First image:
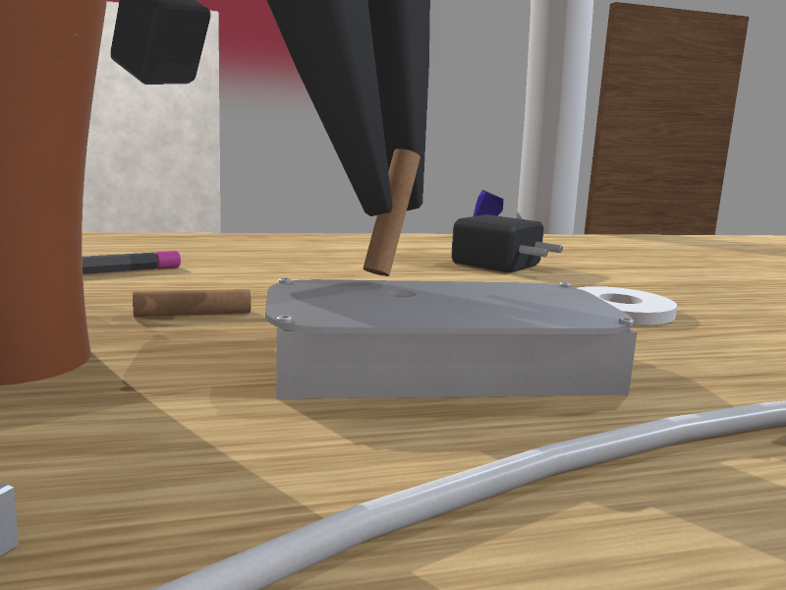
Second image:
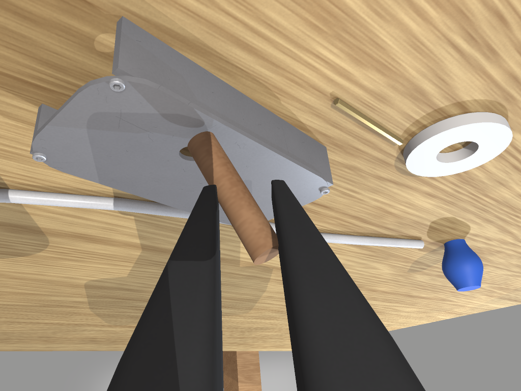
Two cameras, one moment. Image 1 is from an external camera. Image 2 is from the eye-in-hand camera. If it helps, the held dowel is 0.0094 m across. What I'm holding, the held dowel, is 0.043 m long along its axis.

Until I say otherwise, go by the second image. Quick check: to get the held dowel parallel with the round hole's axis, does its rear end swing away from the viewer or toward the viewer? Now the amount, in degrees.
Away, 5°
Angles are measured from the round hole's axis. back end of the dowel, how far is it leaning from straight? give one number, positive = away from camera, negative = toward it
-5°
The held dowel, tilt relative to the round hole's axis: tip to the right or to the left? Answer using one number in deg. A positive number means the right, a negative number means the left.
-24
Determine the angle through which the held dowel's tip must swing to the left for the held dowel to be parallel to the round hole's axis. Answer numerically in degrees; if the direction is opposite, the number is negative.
-24
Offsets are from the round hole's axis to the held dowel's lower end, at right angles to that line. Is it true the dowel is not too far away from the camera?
Yes
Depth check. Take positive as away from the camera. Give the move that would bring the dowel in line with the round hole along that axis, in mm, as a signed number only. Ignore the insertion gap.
+13.8
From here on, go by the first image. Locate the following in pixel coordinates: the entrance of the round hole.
(401, 293)
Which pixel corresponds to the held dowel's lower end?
(376, 272)
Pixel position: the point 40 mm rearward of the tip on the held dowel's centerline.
(405, 162)
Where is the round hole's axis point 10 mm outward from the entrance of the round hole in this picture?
(402, 263)
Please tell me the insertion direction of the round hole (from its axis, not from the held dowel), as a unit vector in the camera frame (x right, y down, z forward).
[-0.05, 0.97, 0.24]
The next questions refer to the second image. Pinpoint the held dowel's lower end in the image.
(201, 142)
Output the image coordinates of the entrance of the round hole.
(193, 153)
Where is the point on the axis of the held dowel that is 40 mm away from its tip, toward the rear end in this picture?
(263, 245)
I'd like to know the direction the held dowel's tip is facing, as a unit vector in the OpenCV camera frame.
[-0.49, -0.77, 0.42]
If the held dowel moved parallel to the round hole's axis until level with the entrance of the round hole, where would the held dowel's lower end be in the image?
(200, 130)
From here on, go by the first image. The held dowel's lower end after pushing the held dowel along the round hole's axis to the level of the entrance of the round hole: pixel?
(375, 284)
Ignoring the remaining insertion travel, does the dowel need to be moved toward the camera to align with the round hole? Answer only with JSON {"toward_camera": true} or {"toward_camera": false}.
{"toward_camera": true}
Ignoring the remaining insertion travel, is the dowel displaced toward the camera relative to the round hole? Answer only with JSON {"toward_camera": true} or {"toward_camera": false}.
{"toward_camera": false}
